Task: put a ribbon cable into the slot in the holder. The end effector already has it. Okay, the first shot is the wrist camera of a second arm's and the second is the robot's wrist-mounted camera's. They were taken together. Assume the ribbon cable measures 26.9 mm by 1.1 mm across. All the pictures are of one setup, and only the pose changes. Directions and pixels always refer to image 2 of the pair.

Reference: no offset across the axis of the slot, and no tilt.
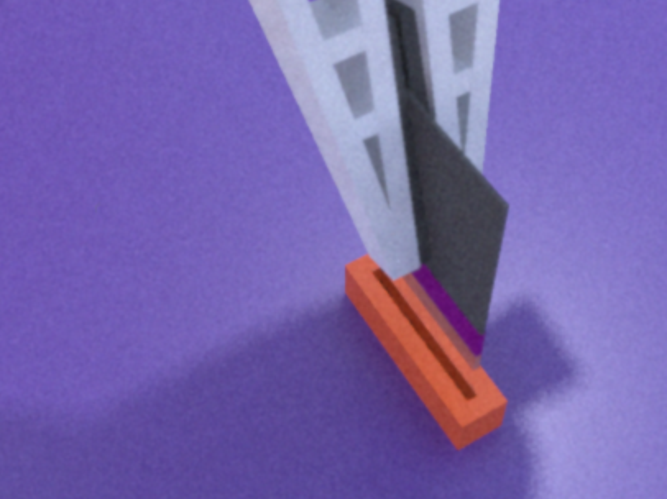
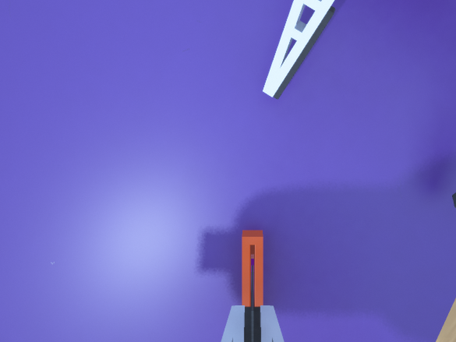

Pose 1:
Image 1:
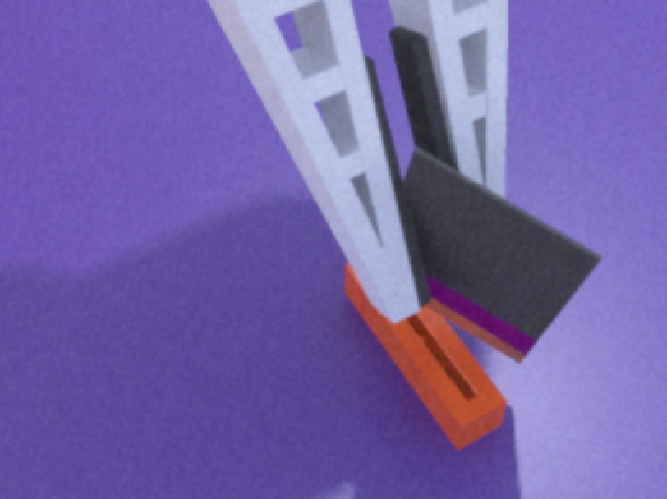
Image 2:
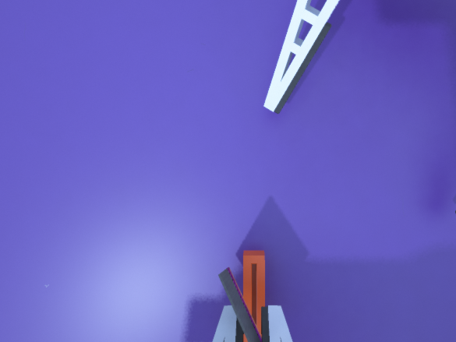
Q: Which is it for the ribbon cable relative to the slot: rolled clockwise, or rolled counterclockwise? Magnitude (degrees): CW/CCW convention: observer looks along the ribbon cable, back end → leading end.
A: Counterclockwise, 28 degrees

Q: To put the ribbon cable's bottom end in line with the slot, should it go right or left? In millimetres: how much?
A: Right, 4 mm

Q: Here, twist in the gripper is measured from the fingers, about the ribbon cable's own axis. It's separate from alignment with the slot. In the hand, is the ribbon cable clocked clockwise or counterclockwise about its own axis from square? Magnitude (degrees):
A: Counterclockwise, 28 degrees

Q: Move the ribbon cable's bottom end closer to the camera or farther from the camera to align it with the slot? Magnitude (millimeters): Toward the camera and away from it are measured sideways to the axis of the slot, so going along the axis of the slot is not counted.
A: Farther, 1 mm

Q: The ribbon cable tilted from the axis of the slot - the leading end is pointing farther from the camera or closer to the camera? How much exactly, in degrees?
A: Farther, 12 degrees

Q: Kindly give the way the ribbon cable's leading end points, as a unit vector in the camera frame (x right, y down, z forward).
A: [0.00, 0.35, 0.94]

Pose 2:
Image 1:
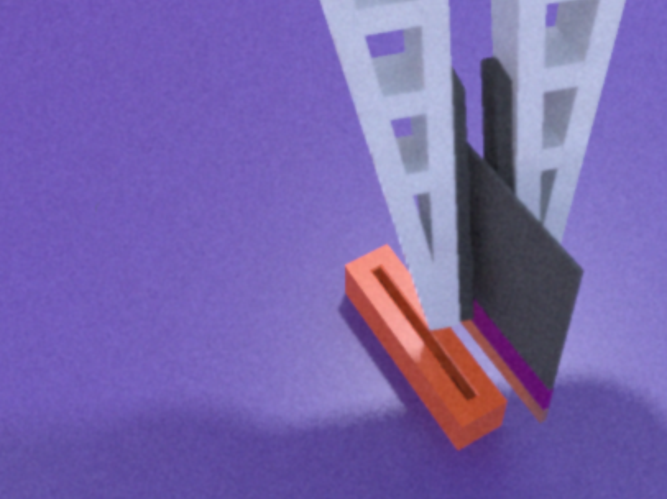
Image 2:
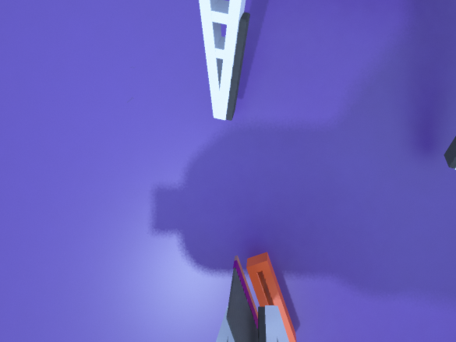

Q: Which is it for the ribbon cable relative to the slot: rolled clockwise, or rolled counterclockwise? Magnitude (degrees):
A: 0 degrees

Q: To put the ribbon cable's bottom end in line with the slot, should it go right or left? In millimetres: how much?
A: Right, 9 mm

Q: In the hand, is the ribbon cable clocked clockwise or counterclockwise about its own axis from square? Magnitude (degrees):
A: Counterclockwise, 19 degrees

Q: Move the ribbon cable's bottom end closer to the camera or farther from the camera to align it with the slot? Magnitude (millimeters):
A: Farther, 7 mm

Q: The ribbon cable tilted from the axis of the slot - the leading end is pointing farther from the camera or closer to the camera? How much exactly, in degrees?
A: Closer, 1 degree

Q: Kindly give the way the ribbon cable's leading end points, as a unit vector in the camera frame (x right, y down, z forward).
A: [0.02, -0.02, 1.00]

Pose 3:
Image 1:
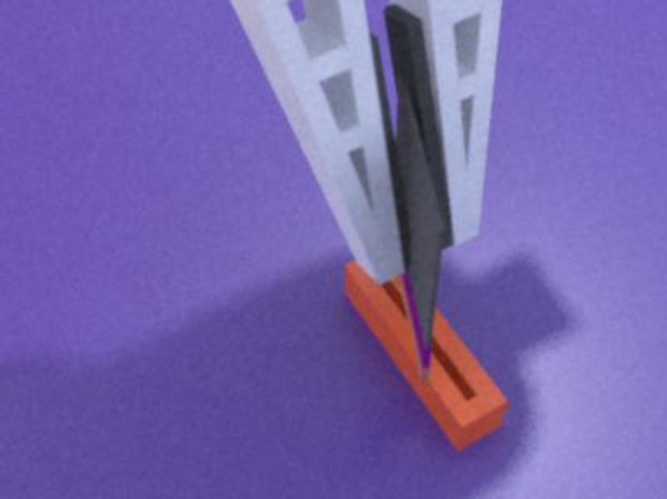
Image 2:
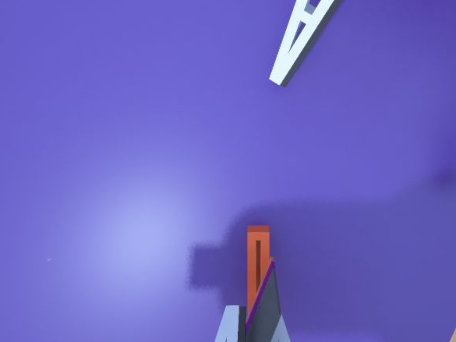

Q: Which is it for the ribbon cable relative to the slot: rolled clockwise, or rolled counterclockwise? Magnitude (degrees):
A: Clockwise, 22 degrees

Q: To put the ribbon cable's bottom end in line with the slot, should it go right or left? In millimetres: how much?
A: 0 mm

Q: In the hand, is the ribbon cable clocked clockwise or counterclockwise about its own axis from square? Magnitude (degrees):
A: Clockwise, 22 degrees

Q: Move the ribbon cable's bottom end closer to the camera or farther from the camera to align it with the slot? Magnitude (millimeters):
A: Closer, 4 mm

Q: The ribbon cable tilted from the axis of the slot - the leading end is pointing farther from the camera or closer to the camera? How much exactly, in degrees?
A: 0 degrees

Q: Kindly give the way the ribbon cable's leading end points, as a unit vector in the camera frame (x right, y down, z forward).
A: [0.00, 0.01, 1.00]

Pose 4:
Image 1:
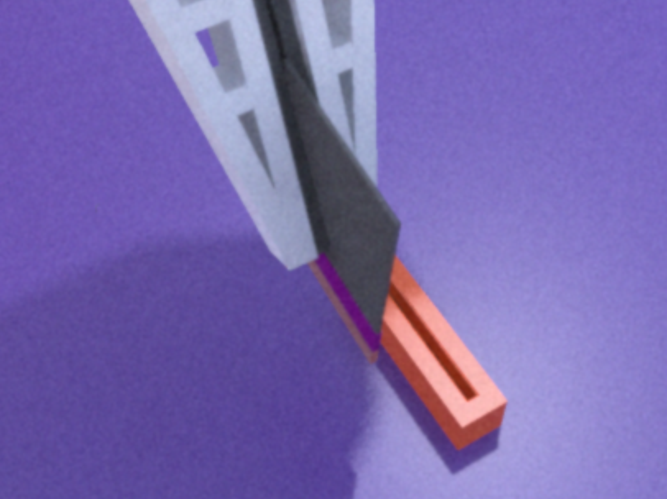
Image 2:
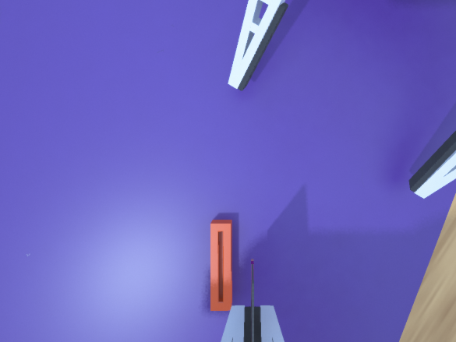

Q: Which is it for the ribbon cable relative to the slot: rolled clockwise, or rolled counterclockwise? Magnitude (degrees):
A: Clockwise, 1 degree

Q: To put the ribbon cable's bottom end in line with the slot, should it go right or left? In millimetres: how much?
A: Left, 14 mm

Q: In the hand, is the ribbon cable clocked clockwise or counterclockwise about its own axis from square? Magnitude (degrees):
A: 0 degrees

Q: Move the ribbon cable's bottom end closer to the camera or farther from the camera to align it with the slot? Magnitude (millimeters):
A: Closer, 6 mm

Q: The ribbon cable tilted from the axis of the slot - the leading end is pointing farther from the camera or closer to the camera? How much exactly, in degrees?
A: Farther, 7 degrees

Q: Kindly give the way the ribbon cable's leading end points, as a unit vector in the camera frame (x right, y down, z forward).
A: [0.00, 0.22, 0.98]

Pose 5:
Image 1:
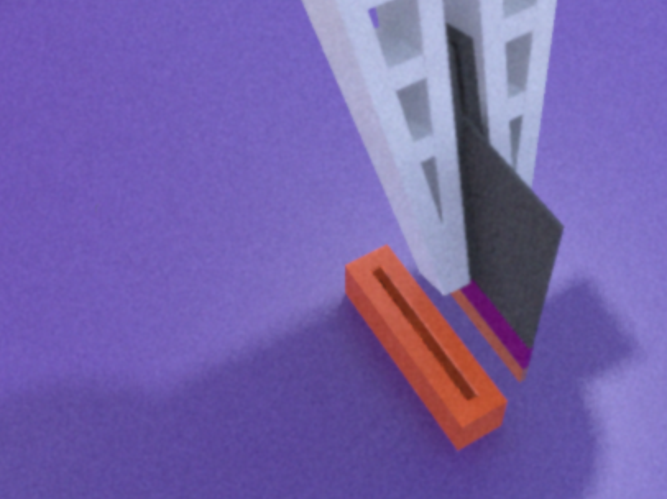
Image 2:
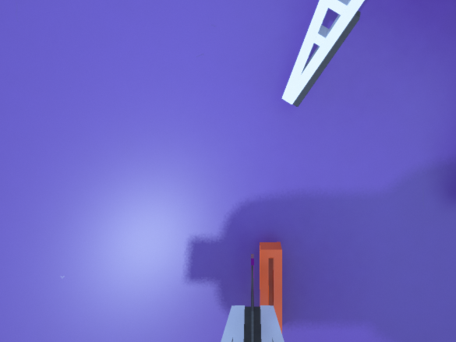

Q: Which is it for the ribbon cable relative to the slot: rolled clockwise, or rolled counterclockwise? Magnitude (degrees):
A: 0 degrees

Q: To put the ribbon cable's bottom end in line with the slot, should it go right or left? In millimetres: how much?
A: Right, 7 mm

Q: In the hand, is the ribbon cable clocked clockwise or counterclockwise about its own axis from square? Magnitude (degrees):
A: 0 degrees

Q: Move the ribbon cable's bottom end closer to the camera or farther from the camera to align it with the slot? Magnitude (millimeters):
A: Farther, 3 mm

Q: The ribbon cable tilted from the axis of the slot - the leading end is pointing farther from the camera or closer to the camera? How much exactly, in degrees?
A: 0 degrees

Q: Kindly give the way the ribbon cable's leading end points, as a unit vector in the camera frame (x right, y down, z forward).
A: [0.00, 0.00, 1.00]
